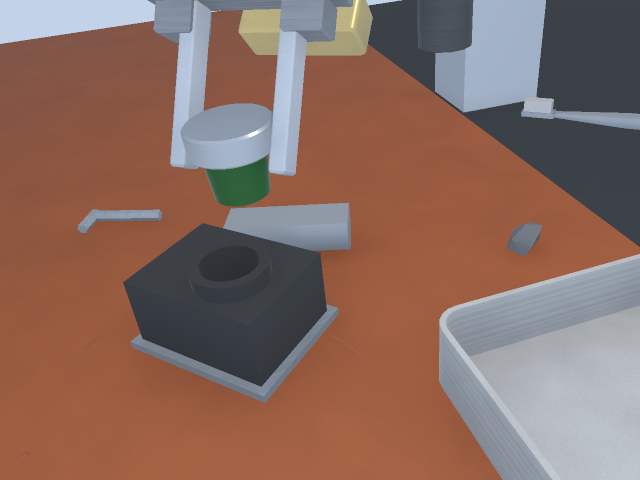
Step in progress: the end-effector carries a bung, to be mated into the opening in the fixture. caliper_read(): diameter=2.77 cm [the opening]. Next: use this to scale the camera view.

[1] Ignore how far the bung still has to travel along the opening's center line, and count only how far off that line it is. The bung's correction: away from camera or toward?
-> Toward the camera.
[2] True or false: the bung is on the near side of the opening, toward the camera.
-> False
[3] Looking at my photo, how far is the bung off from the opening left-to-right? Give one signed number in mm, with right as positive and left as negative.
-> +12.2 mm
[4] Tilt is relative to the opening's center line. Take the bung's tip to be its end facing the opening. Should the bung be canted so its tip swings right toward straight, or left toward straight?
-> Left
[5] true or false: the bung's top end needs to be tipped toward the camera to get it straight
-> false
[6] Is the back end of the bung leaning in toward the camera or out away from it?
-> toward
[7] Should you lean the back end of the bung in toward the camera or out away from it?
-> away
